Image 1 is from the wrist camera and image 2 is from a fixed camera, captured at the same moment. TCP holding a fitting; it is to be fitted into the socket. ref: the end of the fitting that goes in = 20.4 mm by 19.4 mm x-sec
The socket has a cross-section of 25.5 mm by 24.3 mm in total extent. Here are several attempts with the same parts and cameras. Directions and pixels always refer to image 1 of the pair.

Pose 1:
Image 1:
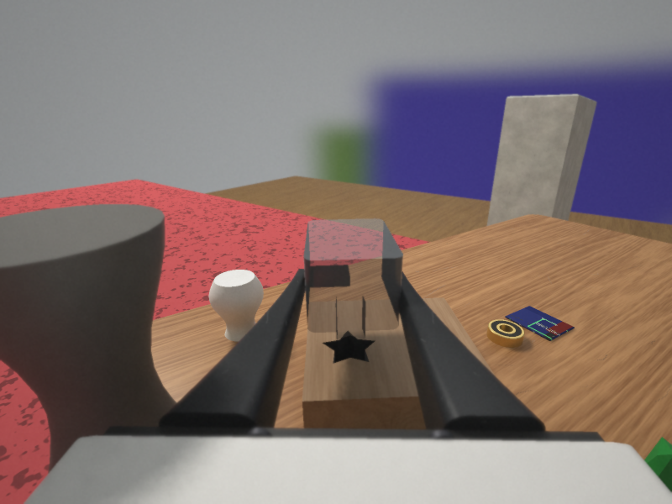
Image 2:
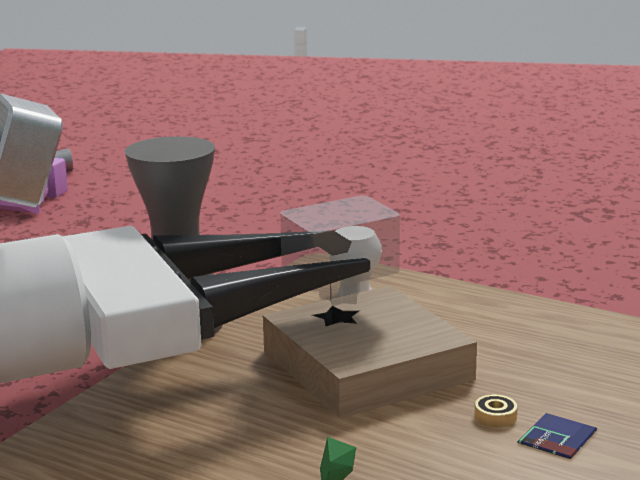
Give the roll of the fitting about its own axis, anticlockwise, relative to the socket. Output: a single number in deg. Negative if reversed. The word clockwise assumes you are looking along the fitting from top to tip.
0
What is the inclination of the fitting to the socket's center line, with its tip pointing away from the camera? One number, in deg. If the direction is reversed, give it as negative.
0
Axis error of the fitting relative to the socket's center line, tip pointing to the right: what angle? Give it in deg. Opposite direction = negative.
0
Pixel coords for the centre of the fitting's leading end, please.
(349, 328)
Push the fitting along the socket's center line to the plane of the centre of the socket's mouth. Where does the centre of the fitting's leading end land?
(349, 344)

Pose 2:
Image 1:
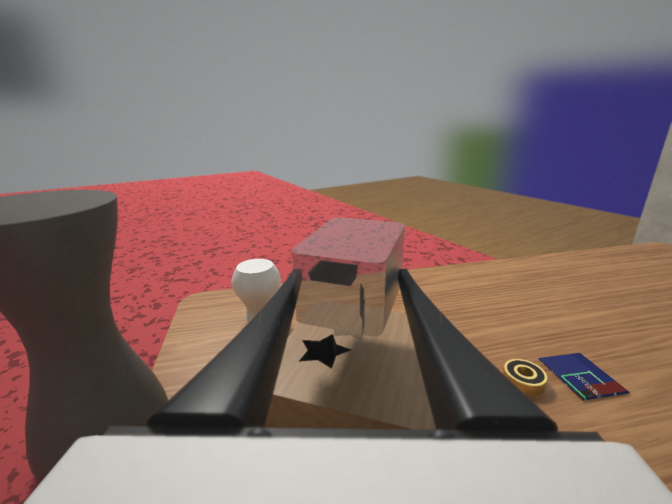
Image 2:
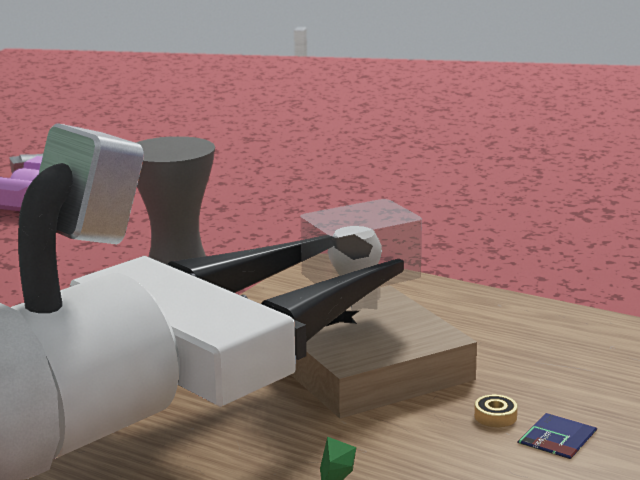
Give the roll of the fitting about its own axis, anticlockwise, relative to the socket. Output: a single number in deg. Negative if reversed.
-1
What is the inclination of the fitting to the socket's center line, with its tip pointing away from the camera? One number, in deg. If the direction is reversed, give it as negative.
0
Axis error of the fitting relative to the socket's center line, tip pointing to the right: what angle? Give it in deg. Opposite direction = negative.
0
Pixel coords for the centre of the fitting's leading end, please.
(353, 328)
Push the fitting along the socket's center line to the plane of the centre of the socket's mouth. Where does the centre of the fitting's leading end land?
(353, 346)

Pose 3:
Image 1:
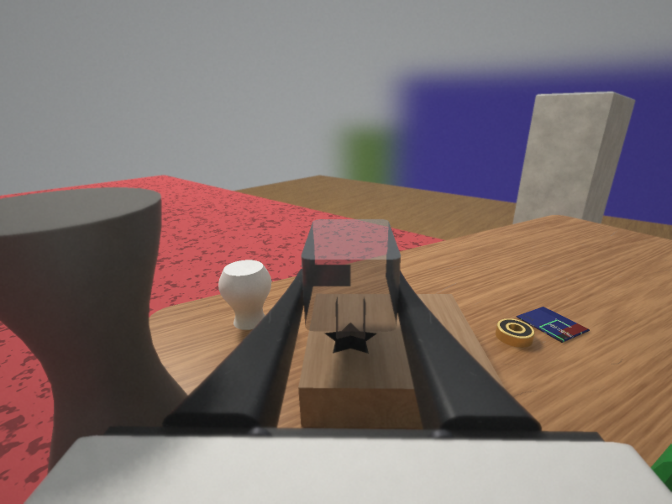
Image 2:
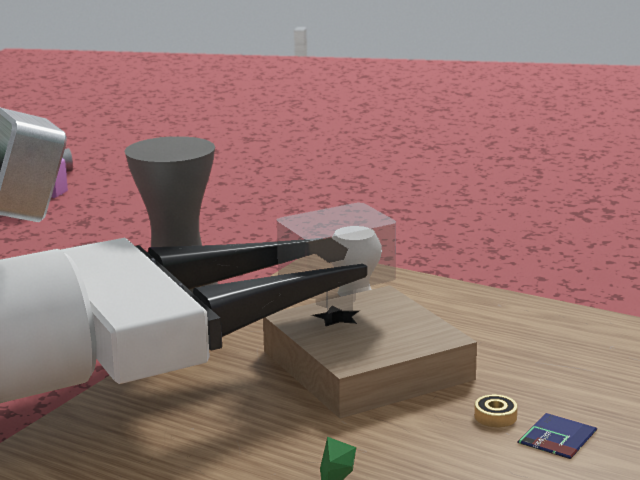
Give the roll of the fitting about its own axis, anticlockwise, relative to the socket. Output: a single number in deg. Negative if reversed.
0
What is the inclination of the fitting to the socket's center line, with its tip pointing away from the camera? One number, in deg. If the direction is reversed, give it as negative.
0
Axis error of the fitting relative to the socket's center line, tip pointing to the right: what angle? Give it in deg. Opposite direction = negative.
0
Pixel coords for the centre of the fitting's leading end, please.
(350, 328)
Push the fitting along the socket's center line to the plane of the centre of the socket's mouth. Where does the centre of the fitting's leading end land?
(350, 338)

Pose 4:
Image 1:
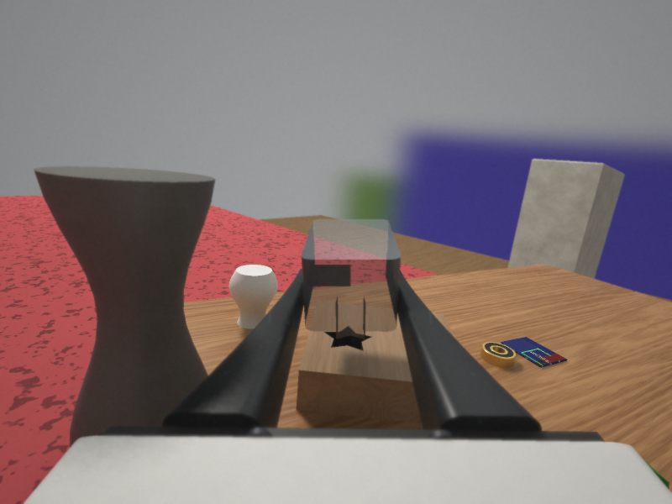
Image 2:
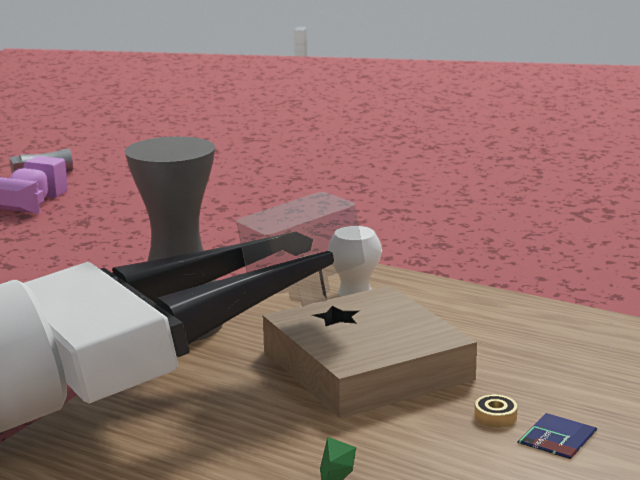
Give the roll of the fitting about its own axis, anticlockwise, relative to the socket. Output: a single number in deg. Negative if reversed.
+1
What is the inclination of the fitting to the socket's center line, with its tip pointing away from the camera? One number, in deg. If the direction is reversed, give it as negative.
+7
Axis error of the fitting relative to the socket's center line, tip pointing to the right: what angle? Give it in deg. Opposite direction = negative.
+5
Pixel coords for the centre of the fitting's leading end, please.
(350, 328)
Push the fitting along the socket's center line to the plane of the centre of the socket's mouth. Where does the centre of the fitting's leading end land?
(347, 353)

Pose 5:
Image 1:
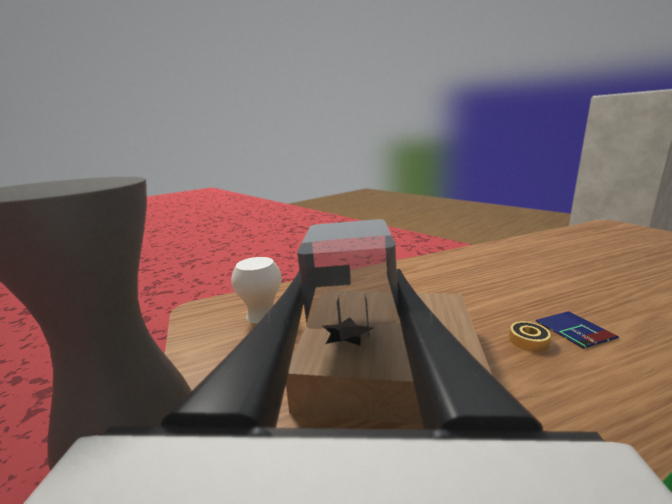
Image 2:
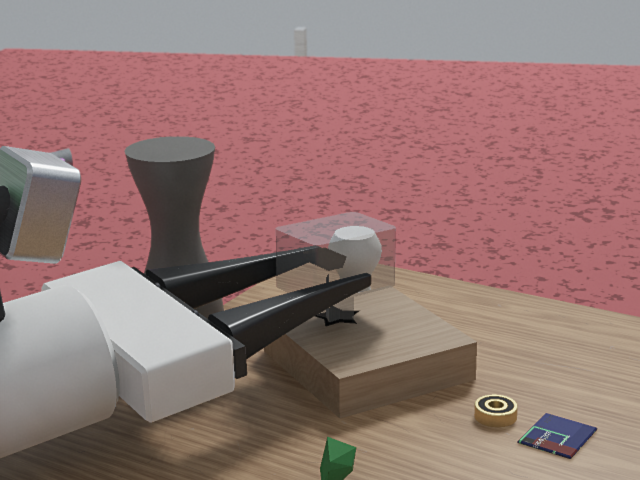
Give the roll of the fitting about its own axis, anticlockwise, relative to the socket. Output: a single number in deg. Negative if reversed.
+7
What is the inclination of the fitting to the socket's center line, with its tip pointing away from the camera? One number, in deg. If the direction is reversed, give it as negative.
-3
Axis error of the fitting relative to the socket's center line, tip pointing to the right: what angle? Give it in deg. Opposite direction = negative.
+2
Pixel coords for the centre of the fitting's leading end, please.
(354, 329)
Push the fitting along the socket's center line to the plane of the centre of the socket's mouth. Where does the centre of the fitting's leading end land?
(355, 335)
